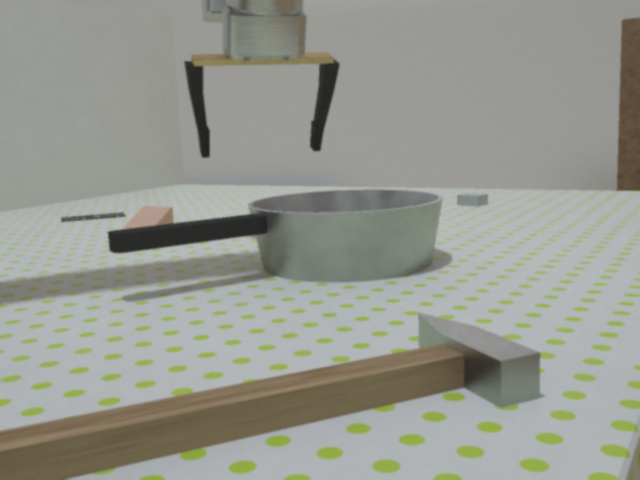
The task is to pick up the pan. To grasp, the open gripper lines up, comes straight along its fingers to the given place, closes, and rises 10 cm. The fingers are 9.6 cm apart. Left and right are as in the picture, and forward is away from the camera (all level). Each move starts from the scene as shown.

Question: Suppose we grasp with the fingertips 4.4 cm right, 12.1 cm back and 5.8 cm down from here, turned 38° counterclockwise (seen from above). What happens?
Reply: It swings in the fingers, since they grip too far from its center of mass.

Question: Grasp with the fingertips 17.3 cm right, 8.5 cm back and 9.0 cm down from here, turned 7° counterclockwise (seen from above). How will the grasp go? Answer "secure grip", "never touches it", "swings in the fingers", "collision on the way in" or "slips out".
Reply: collision on the way in

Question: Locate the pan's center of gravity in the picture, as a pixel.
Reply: (339, 242)

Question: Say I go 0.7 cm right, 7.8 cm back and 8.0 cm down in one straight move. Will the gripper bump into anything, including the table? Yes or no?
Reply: Yes

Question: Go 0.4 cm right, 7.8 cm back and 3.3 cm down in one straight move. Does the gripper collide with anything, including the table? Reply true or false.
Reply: false
